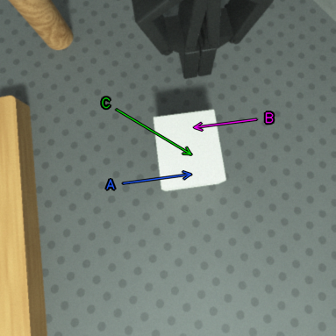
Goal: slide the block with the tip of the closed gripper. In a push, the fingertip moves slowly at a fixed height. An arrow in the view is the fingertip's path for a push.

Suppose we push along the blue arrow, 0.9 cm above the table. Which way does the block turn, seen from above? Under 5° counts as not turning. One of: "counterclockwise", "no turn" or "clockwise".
counterclockwise
